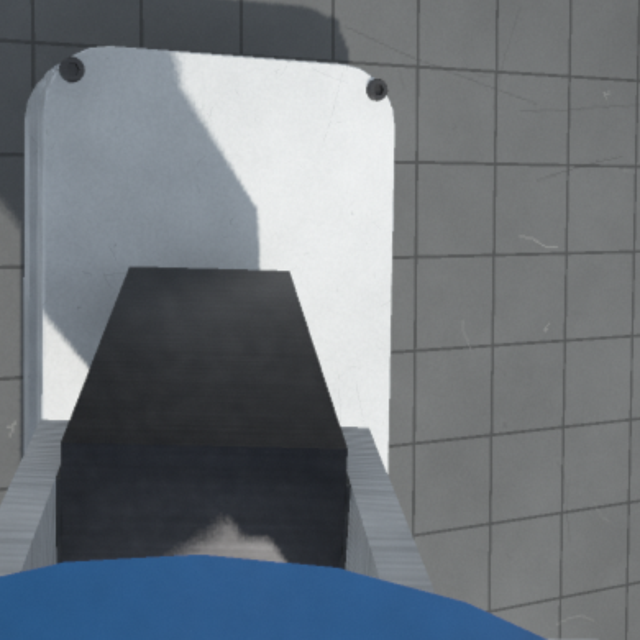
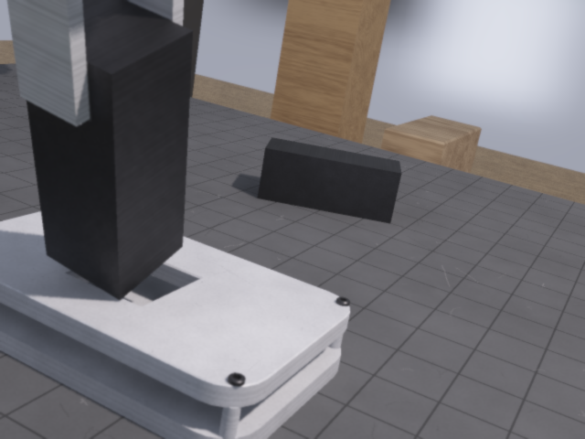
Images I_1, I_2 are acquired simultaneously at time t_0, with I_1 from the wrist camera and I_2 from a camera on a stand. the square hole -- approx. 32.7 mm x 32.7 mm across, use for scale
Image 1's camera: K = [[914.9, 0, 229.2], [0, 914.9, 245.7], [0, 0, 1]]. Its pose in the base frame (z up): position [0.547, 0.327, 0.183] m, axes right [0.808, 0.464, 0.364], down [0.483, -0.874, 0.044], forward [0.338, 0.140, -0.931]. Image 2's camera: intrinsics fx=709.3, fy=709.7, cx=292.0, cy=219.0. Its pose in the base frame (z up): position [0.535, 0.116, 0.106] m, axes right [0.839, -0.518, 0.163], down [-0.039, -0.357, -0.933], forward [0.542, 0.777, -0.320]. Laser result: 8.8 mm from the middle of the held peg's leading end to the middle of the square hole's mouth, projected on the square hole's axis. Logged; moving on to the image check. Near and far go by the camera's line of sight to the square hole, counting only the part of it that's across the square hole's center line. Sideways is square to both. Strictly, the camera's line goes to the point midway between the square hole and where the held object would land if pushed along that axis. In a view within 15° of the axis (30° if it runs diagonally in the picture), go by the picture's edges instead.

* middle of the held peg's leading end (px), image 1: [207, 344]
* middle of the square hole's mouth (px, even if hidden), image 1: [215, 363]
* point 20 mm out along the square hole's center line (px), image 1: [251, 379]
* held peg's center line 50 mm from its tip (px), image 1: [204, 450]
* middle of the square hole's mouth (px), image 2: [135, 275]
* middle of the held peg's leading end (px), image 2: [116, 250]
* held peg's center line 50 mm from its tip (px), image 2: [111, 131]
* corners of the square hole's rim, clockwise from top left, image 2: [67, 272], [131, 249], [200, 277], [141, 305]
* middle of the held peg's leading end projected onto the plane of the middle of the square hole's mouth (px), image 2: [114, 274]
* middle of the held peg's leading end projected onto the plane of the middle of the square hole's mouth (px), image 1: [193, 339]

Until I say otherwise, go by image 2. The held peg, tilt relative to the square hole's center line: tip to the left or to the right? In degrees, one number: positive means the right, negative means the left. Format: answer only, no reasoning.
+5

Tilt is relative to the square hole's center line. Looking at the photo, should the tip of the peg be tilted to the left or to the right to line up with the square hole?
To the left.

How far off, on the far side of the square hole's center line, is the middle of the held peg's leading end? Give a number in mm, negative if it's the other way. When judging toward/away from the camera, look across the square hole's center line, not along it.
-0.4

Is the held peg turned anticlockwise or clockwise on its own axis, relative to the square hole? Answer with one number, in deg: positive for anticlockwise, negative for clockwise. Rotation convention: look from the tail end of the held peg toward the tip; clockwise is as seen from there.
+1

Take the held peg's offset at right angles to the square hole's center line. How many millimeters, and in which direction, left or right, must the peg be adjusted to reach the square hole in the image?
7.4 mm, right

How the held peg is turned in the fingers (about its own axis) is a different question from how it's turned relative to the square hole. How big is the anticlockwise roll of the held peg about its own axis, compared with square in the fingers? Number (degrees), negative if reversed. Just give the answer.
0

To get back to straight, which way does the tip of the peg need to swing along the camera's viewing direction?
Toward the camera

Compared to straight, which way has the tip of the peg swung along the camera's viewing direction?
Away from the camera

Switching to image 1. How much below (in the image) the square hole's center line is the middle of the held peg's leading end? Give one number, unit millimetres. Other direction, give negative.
-2.8

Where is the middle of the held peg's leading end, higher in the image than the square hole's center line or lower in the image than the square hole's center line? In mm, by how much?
higher, 2.8 mm
